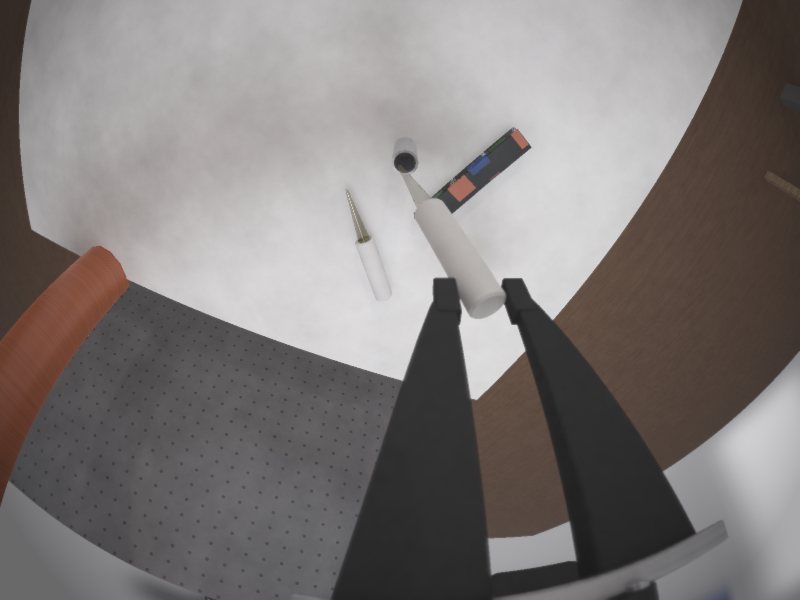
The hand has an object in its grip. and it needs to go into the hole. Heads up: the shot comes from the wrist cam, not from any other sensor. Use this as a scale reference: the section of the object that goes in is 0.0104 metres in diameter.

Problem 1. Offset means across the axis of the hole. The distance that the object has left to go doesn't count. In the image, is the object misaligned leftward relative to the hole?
Yes
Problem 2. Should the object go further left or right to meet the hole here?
right
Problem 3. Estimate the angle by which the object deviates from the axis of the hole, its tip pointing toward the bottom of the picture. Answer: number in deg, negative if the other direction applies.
-14
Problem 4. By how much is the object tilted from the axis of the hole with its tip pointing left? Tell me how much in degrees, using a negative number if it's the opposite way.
20
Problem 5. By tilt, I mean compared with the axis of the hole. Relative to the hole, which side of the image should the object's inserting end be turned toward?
Right
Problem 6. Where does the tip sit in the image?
(399, 166)
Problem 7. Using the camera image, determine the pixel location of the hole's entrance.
(404, 162)
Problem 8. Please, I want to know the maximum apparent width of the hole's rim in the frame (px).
22 px
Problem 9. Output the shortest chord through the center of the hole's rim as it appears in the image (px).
21 px
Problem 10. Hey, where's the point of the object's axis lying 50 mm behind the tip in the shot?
(432, 215)
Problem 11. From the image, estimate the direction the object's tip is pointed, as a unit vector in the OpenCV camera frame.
[-0.31, -0.75, 0.59]
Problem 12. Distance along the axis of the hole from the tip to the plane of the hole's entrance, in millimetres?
Can't tell exactly when looking along the axis: probably 0 to 13 mm. A side view would settle it.
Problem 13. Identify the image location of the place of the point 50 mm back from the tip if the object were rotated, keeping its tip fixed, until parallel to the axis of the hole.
(397, 194)
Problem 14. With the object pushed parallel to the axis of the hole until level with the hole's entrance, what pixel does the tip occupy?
(399, 163)
